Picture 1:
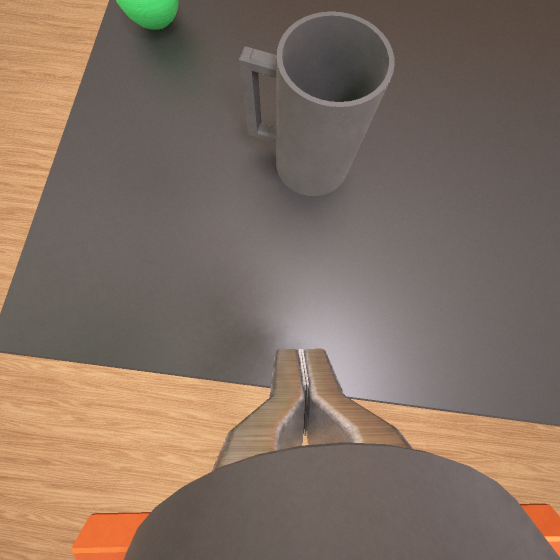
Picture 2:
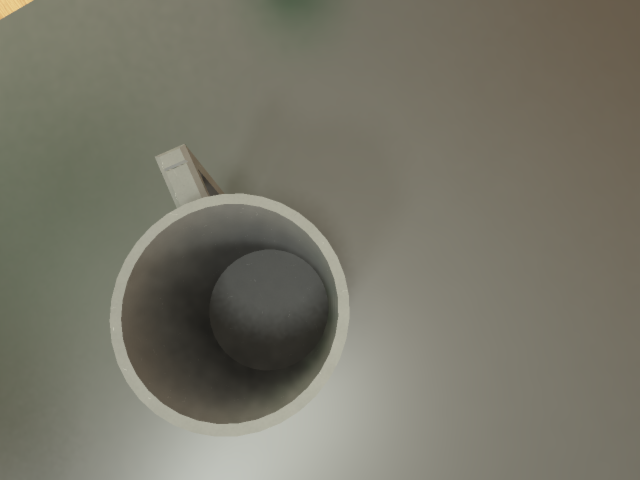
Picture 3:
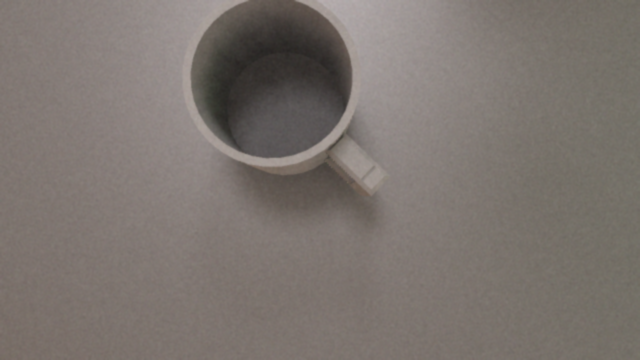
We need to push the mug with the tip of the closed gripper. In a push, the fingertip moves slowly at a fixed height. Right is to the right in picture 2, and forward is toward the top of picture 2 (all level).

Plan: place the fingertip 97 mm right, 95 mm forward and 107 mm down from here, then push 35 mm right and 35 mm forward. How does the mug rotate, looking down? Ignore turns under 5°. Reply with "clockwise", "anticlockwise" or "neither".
clockwise
